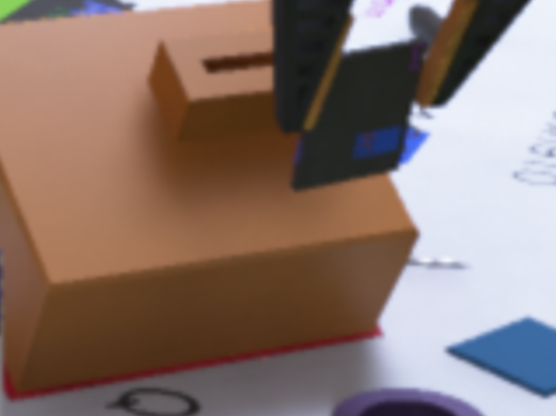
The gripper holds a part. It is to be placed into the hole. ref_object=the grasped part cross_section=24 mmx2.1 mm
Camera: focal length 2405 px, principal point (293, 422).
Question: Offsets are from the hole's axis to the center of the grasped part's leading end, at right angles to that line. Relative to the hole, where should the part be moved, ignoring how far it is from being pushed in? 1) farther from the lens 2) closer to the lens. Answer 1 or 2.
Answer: 1
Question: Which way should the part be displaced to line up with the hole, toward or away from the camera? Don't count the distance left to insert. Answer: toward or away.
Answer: away
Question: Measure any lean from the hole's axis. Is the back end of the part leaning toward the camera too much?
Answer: No
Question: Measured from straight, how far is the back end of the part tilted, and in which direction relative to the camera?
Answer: 8°, away from the camera
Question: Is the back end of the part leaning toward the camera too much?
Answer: No
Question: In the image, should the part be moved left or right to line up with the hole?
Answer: Left
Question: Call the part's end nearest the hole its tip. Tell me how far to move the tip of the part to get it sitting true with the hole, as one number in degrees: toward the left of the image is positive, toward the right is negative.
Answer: 9°
